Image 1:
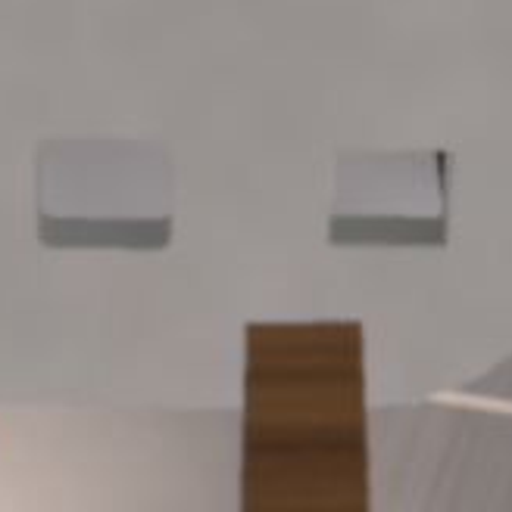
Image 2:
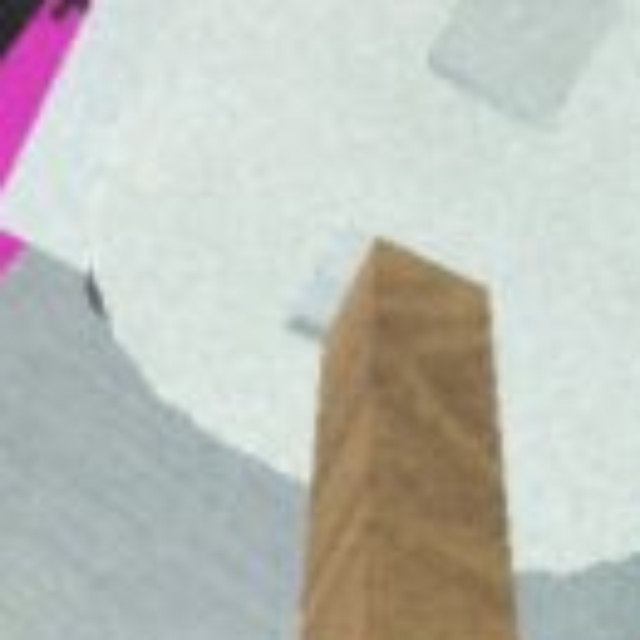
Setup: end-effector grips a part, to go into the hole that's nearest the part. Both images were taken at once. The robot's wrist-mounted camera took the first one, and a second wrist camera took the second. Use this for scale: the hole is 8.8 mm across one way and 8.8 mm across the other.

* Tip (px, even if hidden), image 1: [304, 363]
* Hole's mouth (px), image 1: [390, 199]
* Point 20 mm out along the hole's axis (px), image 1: [406, 381]
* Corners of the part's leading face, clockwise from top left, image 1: [252, 323], [356, 322], [356, 402], [254, 403]
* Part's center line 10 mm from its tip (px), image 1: [305, 468]
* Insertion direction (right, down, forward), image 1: [-0.03, -0.44, 0.90]
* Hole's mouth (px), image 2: [370, 305]
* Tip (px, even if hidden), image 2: [405, 313]
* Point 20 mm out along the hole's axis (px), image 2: [361, 420]
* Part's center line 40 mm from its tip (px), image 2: [404, 604]
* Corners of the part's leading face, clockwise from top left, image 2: [379, 240], [480, 288], [430, 383], [330, 337]
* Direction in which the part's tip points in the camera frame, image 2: [0.00, -0.52, 0.85]
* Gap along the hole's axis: 17.6 mm
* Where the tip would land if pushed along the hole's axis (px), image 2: [409, 219]
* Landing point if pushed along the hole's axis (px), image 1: [299, 205]
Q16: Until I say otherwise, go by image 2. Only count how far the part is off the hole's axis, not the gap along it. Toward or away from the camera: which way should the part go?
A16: Away from the camera
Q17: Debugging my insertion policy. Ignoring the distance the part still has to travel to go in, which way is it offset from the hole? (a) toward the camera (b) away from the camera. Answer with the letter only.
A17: a
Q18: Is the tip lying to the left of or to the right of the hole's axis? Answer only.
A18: Right
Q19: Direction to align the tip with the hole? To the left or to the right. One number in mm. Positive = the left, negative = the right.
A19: 2.4
